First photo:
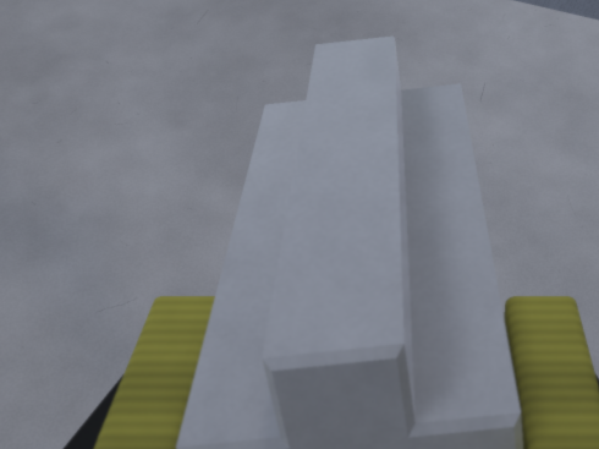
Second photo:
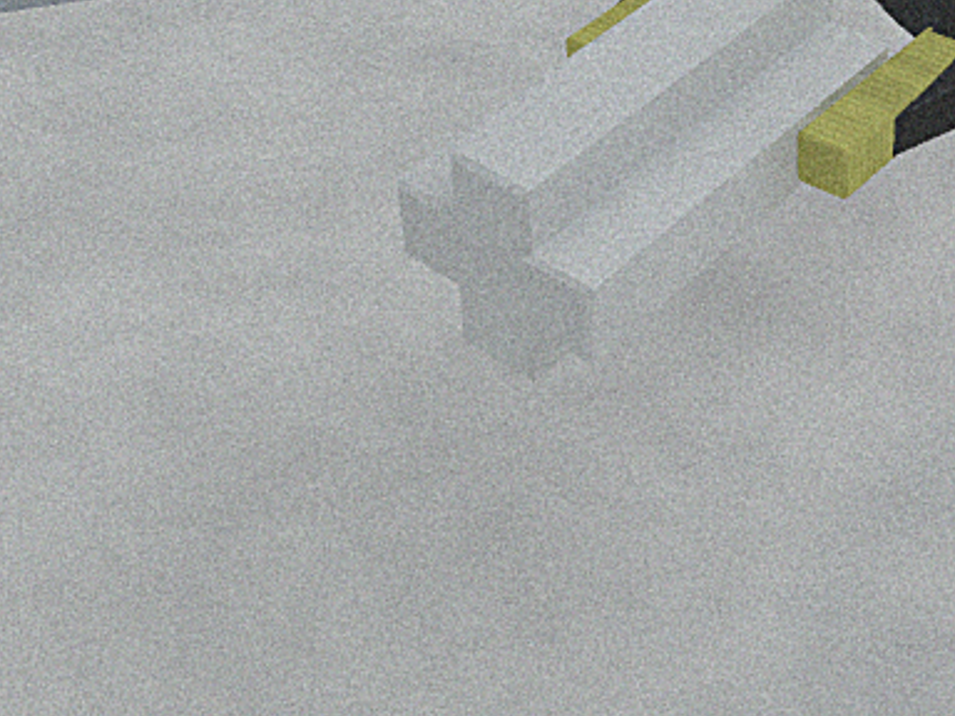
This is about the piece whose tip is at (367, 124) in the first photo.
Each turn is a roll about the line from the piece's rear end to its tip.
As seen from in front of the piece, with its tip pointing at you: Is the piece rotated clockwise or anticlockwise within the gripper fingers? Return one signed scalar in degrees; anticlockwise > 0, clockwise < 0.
-6

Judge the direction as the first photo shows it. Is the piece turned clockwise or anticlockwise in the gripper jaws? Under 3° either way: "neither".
anticlockwise
